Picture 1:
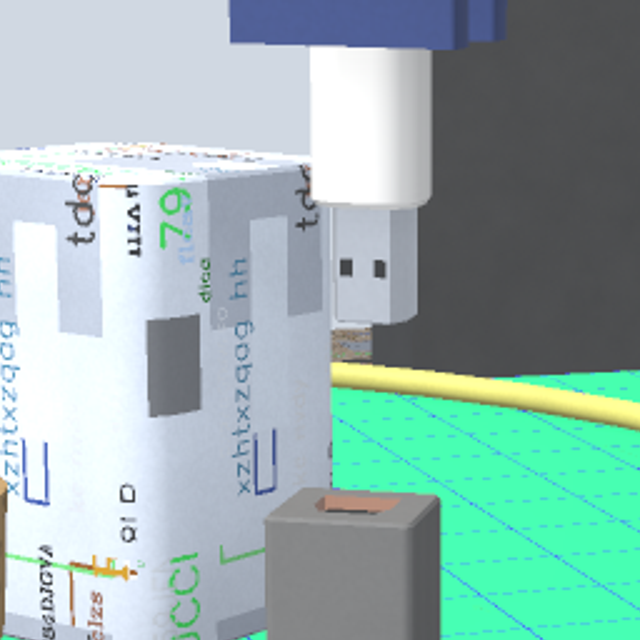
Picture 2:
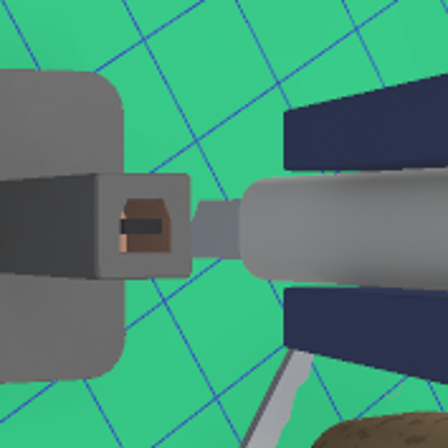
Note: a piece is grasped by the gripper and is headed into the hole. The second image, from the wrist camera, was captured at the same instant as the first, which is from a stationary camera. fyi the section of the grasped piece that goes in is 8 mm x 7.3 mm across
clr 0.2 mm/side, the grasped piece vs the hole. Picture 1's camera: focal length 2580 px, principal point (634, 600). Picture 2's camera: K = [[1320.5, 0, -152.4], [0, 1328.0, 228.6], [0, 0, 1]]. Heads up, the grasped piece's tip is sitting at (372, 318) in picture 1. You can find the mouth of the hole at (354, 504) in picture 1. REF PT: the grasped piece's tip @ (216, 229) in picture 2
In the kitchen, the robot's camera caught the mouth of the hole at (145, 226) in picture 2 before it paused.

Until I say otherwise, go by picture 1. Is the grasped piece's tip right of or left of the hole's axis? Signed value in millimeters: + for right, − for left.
2.0
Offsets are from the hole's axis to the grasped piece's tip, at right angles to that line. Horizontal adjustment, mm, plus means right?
-2.0 mm
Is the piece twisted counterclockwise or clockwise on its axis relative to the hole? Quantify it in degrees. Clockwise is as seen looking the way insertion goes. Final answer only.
Clockwise, 1°
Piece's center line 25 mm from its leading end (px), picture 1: (371, 74)
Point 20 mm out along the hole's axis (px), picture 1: (353, 317)
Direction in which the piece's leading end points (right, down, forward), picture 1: [-0.02, 0.97, 0.26]
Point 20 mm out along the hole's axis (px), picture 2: (229, 225)
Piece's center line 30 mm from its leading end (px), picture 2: (382, 229)
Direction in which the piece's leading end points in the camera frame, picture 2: [-0.33, 0.00, 0.94]
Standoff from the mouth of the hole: 20.0 mm
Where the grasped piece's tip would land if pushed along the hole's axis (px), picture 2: (133, 229)
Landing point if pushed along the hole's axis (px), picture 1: (373, 505)
